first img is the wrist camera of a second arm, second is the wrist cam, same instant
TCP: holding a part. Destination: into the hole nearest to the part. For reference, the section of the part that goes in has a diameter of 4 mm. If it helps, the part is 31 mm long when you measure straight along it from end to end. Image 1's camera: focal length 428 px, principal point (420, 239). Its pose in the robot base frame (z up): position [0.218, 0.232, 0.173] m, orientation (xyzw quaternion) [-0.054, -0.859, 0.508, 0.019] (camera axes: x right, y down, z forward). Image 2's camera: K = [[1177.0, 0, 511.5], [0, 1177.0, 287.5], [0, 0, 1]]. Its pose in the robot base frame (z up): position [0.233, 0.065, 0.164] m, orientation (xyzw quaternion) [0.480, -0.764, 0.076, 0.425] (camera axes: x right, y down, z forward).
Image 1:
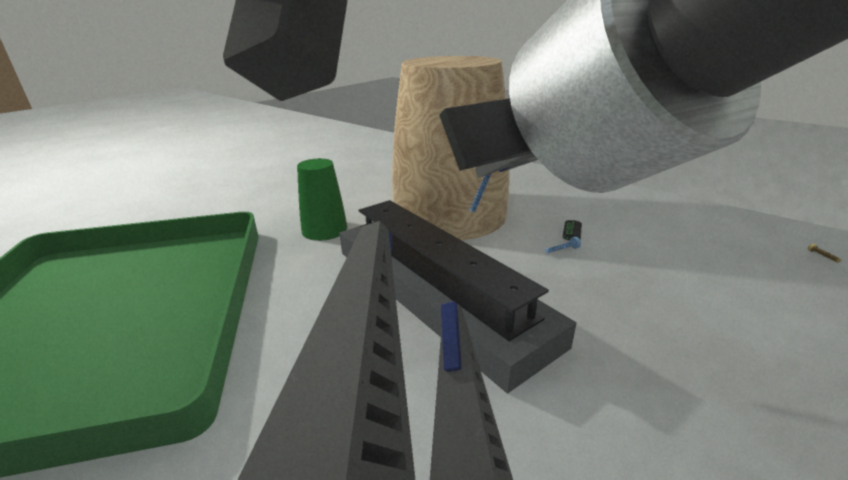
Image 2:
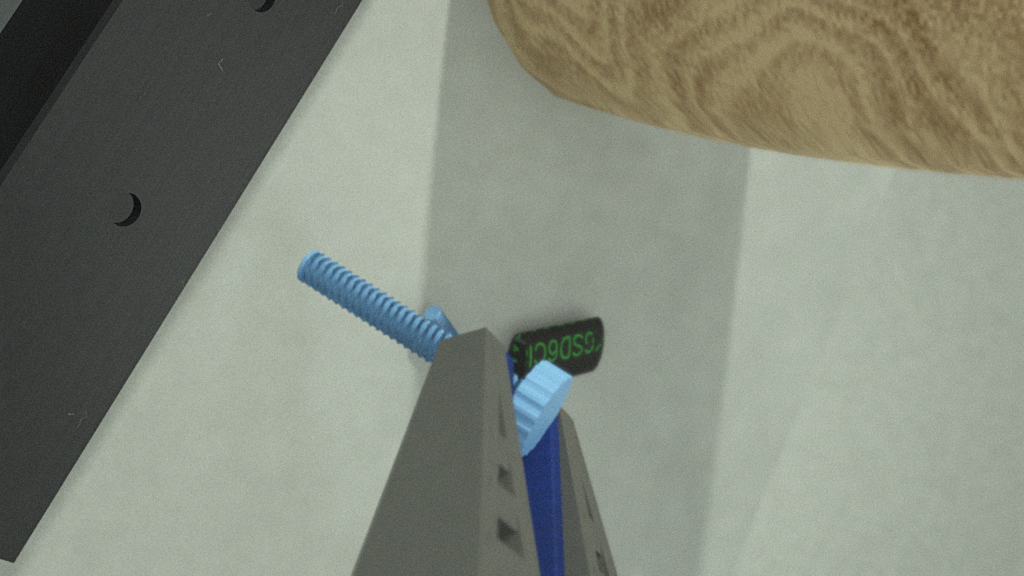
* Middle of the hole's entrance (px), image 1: (473, 263)
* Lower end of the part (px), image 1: (472, 211)
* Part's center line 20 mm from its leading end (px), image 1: (486, 178)
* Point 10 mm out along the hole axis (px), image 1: (473, 249)
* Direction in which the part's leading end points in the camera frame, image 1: [-0.37, 0.89, 0.26]
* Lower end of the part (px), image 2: (307, 264)
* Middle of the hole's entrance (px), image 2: (125, 209)
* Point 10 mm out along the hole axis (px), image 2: (168, 230)
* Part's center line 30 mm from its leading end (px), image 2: (538, 410)
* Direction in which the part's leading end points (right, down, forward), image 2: [-0.83, -0.50, 0.24]
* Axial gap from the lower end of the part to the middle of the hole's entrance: 34.0 mm
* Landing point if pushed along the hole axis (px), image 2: (142, 189)
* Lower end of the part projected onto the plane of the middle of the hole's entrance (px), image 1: (470, 261)
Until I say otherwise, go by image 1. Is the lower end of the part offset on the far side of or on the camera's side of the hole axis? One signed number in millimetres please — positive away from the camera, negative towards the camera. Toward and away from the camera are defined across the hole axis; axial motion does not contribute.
2.7
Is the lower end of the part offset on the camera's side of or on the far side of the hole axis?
Far side
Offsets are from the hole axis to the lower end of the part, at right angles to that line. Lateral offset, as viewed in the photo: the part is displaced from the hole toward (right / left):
Left
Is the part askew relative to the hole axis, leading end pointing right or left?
Left
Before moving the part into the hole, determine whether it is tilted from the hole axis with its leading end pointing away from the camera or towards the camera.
Towards
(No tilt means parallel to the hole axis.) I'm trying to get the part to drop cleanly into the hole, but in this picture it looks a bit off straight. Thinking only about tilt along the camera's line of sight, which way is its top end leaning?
Away from the camera
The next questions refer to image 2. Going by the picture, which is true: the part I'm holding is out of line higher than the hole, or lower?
higher
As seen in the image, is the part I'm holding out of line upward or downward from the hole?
upward
